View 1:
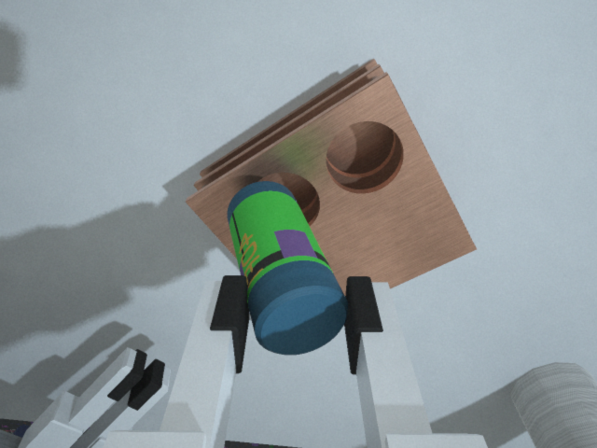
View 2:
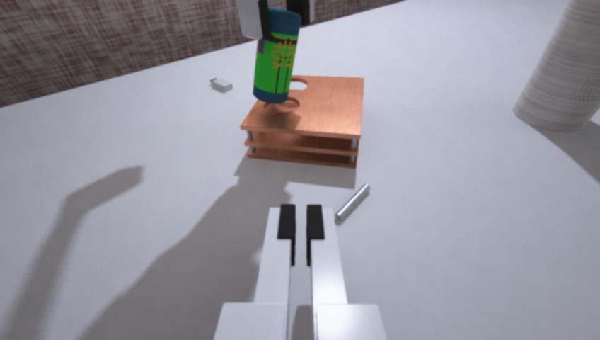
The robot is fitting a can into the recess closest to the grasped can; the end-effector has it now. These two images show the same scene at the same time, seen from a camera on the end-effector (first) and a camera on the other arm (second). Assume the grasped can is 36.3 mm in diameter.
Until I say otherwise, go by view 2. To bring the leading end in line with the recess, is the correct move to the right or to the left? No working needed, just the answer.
Right

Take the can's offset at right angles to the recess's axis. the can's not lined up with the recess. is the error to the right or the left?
to the left

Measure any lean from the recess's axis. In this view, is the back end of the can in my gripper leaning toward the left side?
No

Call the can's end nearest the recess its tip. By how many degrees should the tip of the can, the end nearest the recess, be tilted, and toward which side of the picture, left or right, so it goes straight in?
15° to the right

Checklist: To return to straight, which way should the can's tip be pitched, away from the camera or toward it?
The tip should be pitched 6° away from the camera.

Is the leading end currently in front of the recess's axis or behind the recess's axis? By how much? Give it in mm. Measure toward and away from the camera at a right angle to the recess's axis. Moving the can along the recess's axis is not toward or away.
In front, 4 mm

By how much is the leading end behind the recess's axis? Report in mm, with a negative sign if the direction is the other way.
-4

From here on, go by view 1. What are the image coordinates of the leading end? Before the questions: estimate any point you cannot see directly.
[261, 209]

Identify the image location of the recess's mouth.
[284, 205]

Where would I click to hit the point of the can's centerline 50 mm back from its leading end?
[285, 274]

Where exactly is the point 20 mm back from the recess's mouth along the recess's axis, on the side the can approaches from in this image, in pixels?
[282, 224]

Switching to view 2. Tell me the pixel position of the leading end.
[270, 97]

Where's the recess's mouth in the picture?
[281, 105]

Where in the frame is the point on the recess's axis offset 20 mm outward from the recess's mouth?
[279, 87]

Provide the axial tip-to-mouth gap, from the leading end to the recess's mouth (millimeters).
12 mm

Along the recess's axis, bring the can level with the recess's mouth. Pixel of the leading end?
[271, 107]

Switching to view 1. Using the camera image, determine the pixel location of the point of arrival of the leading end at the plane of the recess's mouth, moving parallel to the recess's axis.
[263, 198]
